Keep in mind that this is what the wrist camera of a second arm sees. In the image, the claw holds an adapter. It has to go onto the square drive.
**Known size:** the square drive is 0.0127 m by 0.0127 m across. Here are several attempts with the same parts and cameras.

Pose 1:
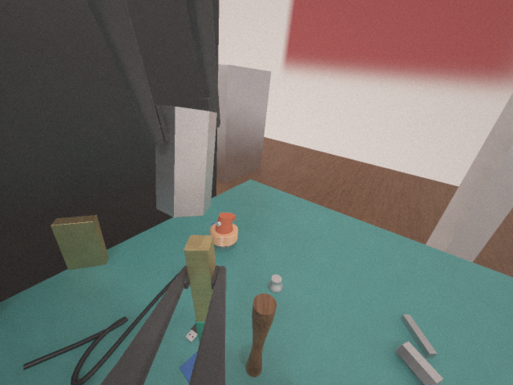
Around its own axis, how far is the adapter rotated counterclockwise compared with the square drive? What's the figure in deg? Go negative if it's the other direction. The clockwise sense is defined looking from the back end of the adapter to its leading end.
-33.8
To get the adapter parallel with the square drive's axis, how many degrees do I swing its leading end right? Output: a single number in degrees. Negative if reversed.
9.1
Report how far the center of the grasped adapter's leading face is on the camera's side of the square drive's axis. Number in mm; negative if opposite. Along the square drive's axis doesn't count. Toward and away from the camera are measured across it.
-4
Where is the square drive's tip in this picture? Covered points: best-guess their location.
[199, 242]
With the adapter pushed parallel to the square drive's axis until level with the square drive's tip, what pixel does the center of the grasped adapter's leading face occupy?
[189, 239]

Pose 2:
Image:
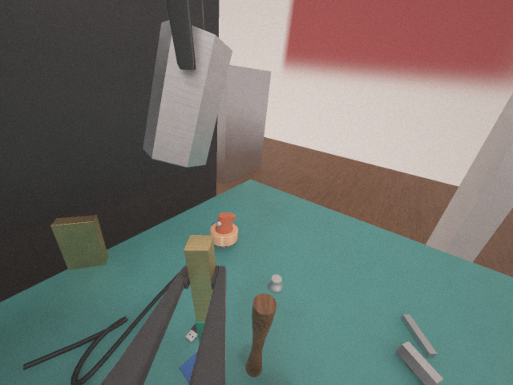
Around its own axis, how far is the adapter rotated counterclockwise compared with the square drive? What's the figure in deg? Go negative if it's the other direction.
8.7
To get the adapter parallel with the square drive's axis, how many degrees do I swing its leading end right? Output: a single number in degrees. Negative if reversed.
18.3
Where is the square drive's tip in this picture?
[199, 242]
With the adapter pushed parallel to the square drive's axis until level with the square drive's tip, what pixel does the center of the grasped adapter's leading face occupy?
[188, 244]

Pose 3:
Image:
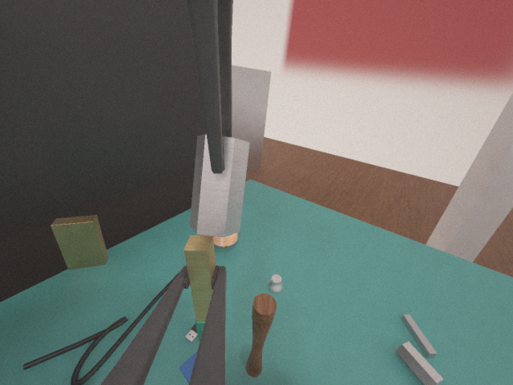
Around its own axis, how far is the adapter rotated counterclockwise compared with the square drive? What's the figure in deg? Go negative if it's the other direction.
0.0
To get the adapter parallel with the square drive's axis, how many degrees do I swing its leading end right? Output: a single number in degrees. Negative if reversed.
11.1
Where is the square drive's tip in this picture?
[199, 242]
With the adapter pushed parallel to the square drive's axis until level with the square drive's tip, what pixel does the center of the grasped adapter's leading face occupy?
[215, 240]

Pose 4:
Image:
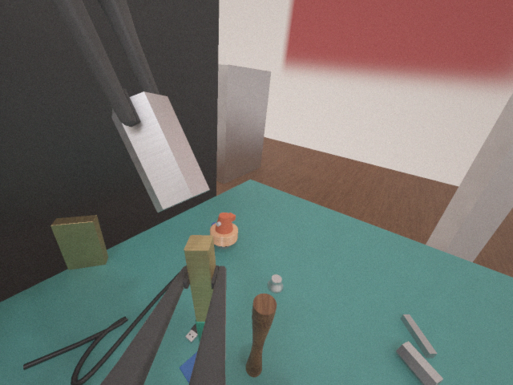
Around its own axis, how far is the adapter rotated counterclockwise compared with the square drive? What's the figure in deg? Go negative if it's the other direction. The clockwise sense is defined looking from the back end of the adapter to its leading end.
11.9
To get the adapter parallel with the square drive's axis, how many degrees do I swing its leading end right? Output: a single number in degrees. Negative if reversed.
-16.1
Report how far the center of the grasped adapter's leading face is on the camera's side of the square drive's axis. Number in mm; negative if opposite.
1
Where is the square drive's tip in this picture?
[199, 242]
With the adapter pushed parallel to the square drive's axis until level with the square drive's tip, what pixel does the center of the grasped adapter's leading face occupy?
[190, 245]

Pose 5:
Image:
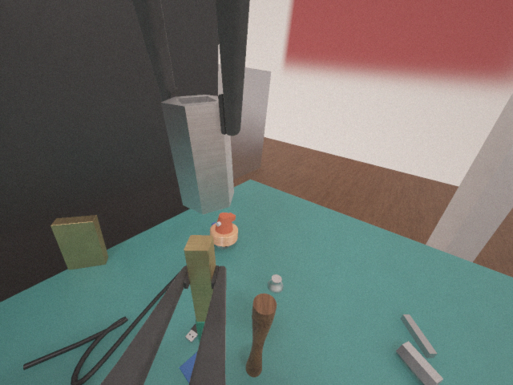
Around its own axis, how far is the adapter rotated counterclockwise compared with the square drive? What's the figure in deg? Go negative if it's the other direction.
26.8
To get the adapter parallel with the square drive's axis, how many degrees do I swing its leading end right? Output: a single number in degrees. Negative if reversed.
-2.1
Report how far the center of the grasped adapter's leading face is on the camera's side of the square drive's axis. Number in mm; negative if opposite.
-3
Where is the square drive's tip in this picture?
[199, 242]
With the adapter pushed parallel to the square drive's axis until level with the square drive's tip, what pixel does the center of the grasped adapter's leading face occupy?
[213, 237]

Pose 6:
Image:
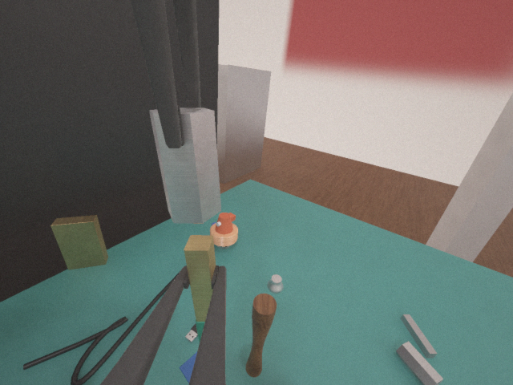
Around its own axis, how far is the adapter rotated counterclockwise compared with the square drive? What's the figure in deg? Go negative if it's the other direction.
0.0
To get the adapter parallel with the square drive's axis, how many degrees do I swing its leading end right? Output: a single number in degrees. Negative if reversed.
0.0
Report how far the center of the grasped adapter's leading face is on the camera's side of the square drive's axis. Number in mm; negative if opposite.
0
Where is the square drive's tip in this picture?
[199, 242]
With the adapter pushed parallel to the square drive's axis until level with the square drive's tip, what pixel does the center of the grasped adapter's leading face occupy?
[199, 242]
